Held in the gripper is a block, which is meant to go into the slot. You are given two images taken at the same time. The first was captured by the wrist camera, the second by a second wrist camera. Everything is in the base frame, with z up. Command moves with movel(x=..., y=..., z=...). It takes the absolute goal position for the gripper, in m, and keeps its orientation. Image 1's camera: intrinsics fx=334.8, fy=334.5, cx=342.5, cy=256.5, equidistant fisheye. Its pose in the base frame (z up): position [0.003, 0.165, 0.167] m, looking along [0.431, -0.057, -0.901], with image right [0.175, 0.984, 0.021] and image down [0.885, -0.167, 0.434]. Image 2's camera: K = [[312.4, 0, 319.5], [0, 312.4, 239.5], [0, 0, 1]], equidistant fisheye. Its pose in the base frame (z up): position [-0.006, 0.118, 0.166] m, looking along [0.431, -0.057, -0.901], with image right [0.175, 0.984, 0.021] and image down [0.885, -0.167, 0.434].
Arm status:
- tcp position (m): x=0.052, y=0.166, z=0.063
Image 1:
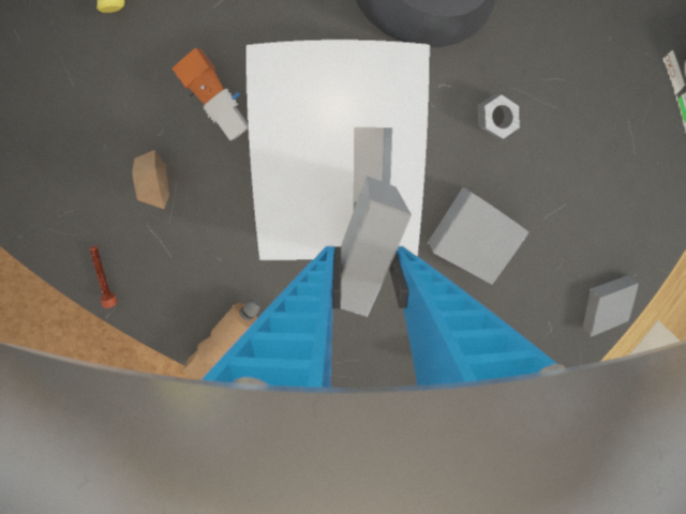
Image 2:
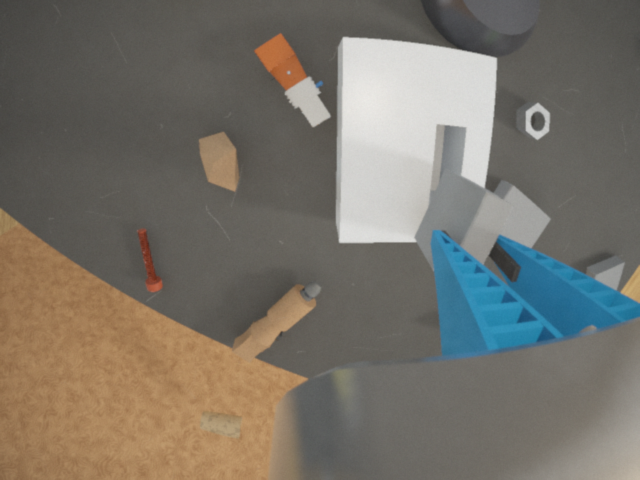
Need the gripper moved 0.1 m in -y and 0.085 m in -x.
movel(x=-0.033, y=0.066, z=0.063)
